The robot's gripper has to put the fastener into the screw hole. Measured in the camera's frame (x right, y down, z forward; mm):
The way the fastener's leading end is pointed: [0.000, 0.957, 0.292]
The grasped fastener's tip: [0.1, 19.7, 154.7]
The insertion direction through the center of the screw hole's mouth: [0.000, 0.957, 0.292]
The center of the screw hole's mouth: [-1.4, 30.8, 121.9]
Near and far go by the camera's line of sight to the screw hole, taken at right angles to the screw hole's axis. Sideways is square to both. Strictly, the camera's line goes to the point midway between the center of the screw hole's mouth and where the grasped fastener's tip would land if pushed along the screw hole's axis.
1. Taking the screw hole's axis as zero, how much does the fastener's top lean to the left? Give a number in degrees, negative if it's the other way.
0

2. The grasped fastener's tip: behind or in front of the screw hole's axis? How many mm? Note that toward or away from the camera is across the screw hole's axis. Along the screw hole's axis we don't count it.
35 mm behind

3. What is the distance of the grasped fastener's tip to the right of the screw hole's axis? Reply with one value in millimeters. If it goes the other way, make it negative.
2
